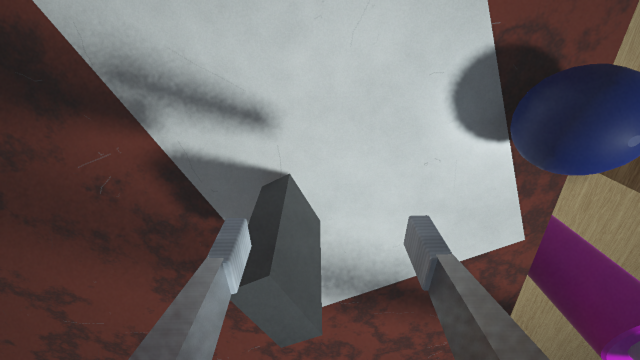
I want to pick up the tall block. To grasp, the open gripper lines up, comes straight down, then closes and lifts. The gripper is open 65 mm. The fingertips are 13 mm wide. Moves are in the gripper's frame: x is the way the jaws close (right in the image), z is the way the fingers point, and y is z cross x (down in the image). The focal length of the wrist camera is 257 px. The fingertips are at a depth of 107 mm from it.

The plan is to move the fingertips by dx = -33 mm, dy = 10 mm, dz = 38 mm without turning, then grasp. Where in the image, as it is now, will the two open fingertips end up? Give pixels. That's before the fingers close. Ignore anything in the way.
(208, 203) and (324, 201)

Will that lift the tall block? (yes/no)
no

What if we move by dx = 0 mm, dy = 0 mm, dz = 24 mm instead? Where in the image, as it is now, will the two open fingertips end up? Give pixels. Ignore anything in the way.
(260, 200) and (390, 198)

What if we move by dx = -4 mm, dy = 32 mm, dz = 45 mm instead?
(266, 225) and (369, 223)

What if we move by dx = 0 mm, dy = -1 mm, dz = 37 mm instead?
(264, 184) and (385, 183)

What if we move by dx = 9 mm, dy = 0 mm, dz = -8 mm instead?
(268, 246) and (435, 243)

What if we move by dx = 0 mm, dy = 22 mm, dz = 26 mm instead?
(265, 232) and (385, 230)

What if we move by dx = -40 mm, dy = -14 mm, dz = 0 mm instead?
(140, 207) and (307, 204)

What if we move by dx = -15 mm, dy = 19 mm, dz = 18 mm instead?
(234, 238) and (361, 236)
